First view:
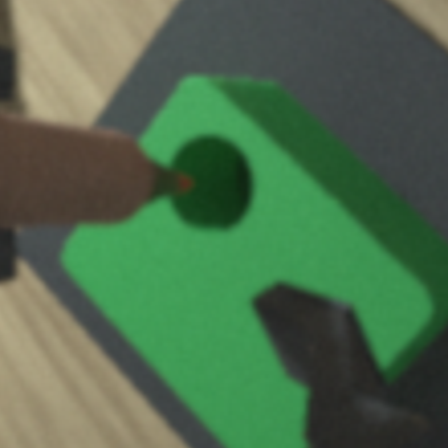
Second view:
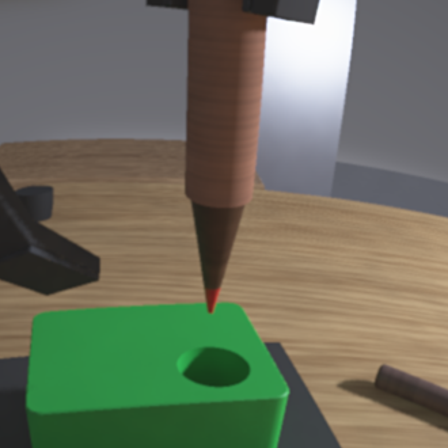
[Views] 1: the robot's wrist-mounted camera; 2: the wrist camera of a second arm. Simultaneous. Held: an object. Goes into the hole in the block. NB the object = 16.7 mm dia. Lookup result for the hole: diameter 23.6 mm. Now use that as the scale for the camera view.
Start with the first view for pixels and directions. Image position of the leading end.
(187, 183)

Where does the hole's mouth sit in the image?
(209, 184)

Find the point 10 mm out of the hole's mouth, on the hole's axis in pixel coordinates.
(188, 186)

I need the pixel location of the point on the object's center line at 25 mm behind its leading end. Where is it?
(138, 180)

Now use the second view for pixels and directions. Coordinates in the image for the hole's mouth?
(213, 366)

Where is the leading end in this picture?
(210, 311)

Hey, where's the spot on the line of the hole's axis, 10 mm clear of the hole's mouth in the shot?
(216, 339)

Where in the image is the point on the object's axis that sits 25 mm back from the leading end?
(215, 236)

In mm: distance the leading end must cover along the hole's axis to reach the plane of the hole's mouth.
22.8 mm

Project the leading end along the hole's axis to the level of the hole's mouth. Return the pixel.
(204, 376)

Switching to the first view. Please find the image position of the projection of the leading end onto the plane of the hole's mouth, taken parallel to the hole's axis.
(236, 178)

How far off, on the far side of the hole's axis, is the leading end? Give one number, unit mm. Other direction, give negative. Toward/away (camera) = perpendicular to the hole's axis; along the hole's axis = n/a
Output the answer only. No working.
-7.1

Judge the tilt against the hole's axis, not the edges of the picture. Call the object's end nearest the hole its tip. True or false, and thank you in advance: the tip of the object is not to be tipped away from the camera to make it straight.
True

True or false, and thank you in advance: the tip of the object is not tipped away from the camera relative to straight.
False

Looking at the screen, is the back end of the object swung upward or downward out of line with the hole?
upward

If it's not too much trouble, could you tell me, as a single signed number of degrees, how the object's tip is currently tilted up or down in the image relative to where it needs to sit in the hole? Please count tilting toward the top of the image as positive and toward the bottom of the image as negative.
-4°

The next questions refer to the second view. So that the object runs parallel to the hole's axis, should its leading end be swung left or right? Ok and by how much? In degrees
0 degrees
